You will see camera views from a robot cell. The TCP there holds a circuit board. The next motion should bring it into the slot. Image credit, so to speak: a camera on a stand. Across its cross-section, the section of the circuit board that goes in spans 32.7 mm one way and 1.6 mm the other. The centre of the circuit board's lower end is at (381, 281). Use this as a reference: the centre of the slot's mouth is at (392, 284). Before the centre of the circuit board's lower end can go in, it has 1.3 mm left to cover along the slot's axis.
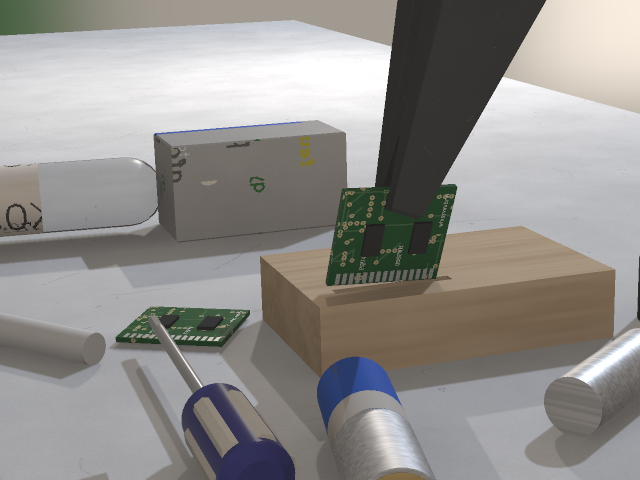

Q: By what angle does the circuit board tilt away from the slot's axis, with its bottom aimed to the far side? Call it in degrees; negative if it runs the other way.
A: 19
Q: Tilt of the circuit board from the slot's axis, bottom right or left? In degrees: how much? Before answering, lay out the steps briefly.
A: Bottom at (381, 281)
20 mm back along its center line: (393, 221)
If it were straight, that would be at (380, 211)
The difference has a component of 13.4 px right
At about 3.66 px/mm, that's 13.4 / 3.66 = 3.7 mm
Its rear end leans asin(3.7 / 20) = 11° that way, so its bottom points left
So: 11° left
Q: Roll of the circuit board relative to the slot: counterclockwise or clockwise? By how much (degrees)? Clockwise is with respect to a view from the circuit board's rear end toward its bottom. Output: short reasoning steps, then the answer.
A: Across its bottom, its midline runs from (326, 284) to (434, 277)
Matched to the slot, that would run from (326, 284) to (434, 277)
So it's rolled about 0°
So: 0°
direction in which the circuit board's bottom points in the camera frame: [-0.14, 0.83, 0.54]
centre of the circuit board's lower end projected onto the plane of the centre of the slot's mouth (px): (381, 285)
